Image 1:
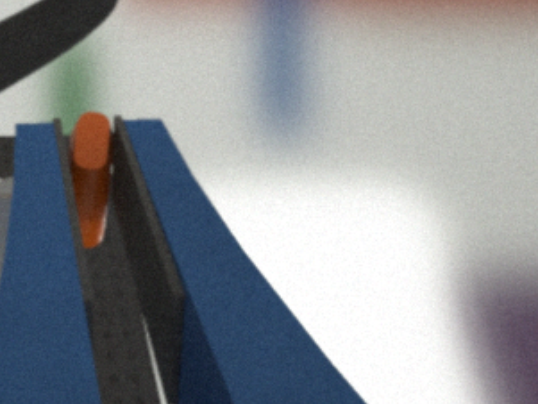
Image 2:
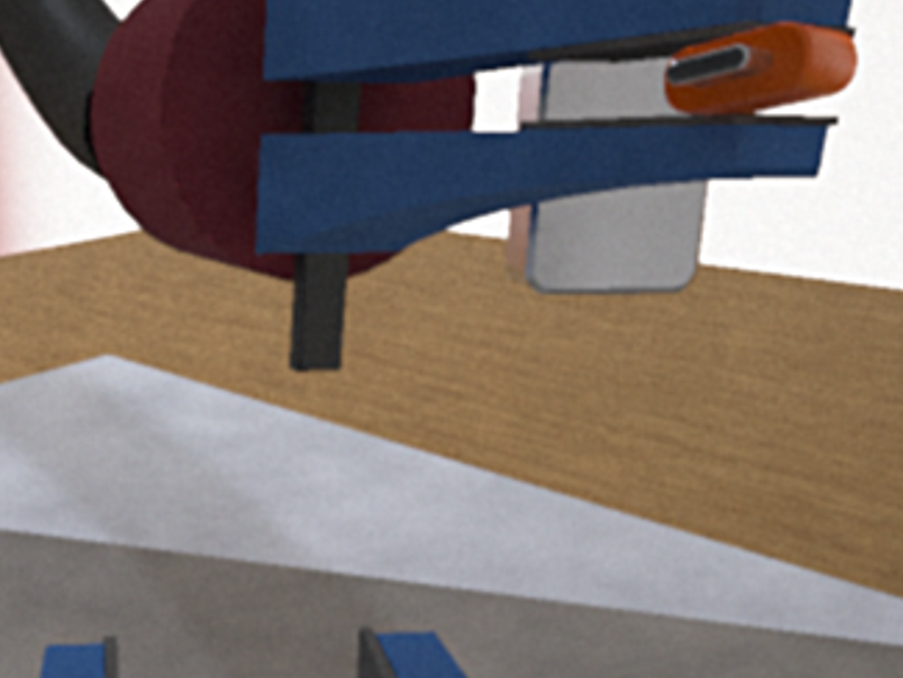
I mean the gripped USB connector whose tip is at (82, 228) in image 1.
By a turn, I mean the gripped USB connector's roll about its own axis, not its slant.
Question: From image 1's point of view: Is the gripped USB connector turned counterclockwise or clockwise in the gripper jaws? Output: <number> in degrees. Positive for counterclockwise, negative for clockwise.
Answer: -12
